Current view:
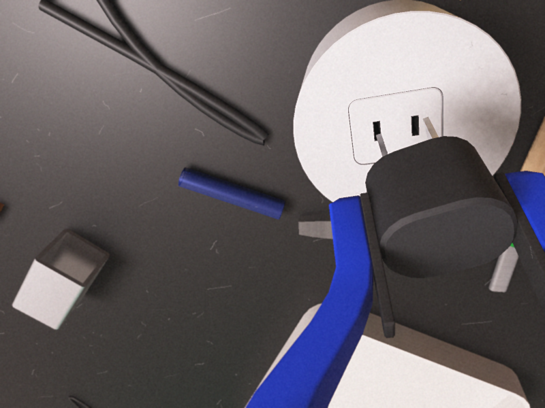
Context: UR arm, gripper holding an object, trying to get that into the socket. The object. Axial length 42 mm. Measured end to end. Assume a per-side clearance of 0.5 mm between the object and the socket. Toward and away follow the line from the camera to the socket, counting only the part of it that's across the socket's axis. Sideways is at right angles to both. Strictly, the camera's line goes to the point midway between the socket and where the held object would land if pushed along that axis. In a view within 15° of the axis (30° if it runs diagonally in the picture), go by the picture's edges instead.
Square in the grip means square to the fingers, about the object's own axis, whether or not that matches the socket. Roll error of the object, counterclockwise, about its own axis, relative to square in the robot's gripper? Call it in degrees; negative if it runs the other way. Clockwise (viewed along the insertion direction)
+12
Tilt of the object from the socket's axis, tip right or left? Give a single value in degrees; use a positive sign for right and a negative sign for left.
-1
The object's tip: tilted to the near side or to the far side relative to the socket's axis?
near side
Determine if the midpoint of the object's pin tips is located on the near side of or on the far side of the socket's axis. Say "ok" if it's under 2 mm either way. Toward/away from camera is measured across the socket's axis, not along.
near side
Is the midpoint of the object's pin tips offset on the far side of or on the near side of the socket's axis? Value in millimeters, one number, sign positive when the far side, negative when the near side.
-9
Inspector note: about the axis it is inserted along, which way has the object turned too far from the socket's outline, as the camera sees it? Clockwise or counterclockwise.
counterclockwise
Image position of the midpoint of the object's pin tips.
[404, 134]
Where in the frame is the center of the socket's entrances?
[396, 128]
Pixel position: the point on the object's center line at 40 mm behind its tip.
[445, 239]
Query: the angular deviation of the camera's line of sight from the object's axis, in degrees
35°
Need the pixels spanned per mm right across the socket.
3.1
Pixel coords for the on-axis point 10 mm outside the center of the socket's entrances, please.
[399, 139]
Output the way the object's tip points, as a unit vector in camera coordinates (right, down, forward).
[0.03, -0.66, 0.75]
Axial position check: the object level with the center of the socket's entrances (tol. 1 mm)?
no
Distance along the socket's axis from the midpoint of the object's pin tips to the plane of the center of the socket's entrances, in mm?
28 mm
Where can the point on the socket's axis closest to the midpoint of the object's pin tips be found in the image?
[407, 163]
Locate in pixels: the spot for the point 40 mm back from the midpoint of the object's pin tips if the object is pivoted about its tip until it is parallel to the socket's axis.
[432, 211]
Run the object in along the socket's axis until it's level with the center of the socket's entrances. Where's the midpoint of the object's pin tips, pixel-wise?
[392, 103]
